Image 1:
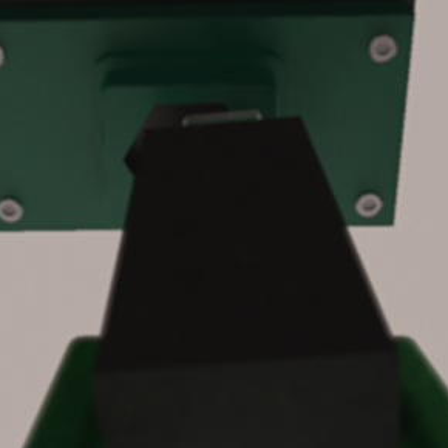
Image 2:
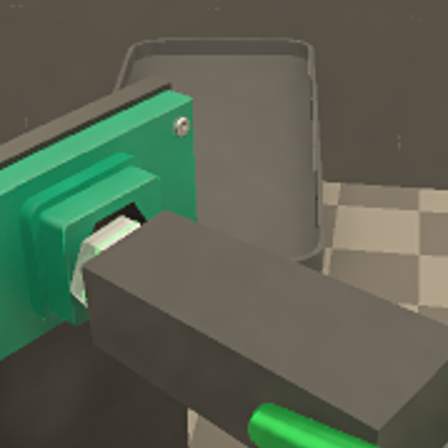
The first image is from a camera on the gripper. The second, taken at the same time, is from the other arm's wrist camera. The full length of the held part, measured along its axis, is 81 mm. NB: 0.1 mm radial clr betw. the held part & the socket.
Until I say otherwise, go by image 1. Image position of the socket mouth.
(190, 159)
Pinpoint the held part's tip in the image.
(225, 167)
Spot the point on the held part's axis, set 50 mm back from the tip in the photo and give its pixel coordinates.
(238, 314)
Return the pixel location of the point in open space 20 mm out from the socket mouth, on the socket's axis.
(190, 211)
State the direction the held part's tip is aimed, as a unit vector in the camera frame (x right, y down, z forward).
[0.00, -0.51, 0.86]
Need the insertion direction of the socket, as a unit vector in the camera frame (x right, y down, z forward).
[0.00, -0.53, 0.85]
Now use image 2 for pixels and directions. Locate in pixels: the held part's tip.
(106, 264)
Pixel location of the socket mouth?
(117, 251)
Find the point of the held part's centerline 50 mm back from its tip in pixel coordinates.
(287, 360)
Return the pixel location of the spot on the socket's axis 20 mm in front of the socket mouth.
(184, 282)
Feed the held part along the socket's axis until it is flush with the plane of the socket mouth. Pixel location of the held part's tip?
(98, 260)
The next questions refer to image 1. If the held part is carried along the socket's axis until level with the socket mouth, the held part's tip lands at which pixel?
(224, 161)
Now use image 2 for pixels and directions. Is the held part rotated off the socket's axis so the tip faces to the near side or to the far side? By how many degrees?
Near side, 1°
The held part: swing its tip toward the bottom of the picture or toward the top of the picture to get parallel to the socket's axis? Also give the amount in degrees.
Down, 1°
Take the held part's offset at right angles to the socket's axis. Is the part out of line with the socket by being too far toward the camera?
Yes
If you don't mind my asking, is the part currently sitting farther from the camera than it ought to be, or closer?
closer
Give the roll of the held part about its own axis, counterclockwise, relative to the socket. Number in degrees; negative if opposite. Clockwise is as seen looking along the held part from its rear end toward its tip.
4
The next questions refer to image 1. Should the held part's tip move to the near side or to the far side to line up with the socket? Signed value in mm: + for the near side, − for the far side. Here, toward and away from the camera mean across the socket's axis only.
0.7
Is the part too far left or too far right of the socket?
right
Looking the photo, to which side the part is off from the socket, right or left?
Right
